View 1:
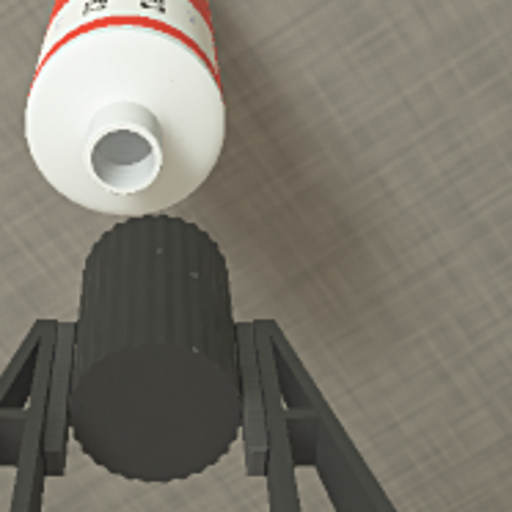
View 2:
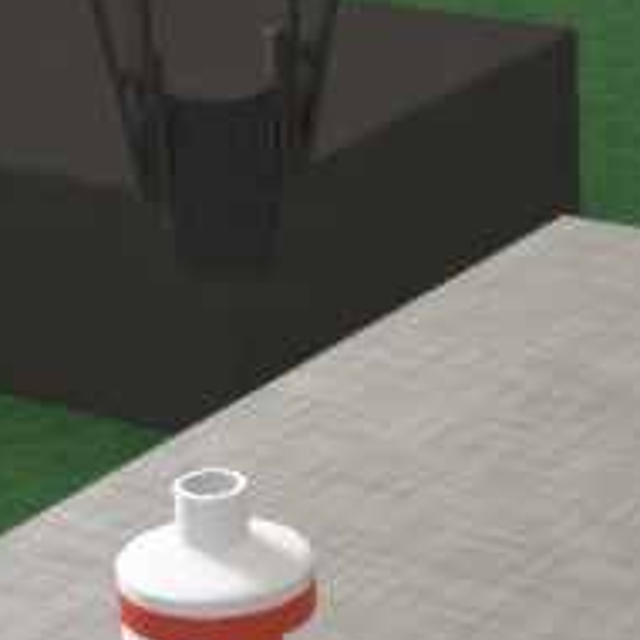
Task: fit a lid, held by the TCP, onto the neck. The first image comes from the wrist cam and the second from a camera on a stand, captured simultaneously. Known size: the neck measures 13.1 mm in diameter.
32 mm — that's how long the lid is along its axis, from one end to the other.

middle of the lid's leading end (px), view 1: [155, 278]
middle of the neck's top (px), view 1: [123, 159]
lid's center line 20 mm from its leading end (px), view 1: [155, 358]
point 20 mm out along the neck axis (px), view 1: [119, 212]
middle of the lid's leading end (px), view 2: [226, 261]
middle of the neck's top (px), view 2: [210, 483]
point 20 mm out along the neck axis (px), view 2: [203, 378]
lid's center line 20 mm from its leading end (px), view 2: [219, 151]
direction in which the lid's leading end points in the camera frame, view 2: [0.07, 0.93, 0.37]
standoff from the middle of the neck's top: 41 mm
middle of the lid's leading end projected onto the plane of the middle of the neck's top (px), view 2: [238, 477]
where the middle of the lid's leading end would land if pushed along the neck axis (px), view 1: [155, 158]
